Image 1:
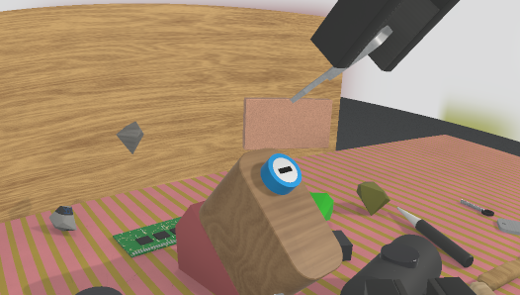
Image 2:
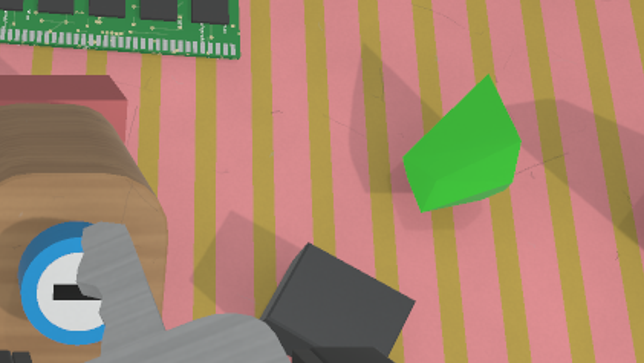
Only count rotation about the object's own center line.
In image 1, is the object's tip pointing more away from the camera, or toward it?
away
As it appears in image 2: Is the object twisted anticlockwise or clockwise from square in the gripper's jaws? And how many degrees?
26° anticlockwise
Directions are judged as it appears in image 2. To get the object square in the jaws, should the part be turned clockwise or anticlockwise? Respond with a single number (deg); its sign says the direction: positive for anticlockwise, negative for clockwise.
-26
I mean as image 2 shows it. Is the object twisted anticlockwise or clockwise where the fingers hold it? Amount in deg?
26° anticlockwise
